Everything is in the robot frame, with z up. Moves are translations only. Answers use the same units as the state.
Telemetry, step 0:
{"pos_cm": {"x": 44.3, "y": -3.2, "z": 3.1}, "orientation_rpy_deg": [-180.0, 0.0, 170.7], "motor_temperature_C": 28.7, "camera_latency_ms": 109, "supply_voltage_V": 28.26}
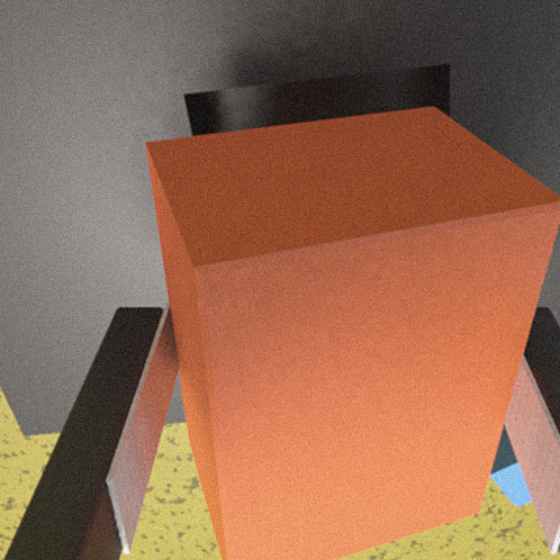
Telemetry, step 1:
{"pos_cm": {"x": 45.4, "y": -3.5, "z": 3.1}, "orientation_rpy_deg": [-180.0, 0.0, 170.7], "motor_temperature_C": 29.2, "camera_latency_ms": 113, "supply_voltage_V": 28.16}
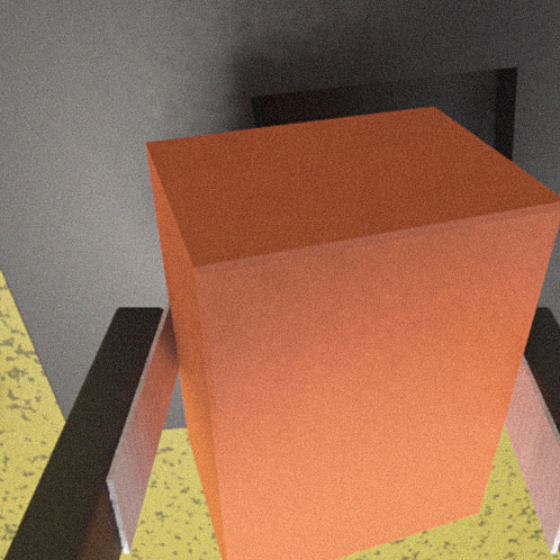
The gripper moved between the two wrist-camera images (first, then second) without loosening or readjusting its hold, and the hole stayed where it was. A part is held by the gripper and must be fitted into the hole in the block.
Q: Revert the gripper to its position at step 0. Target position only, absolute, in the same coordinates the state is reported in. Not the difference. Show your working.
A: Now at {"x": 45.4, "y": -3.5, "z": 3.1}
Move by {"x": -1.1, "y": 0.3, "z": 0.0}
x: 45.4 - 1.1 = 44.3
y: -3.5 + 0.3 = -3.2
z: 3.1 + 0.0 = 3.1
Final answer: {"x": 44.3, "y": -3.2, "z": 3.1}
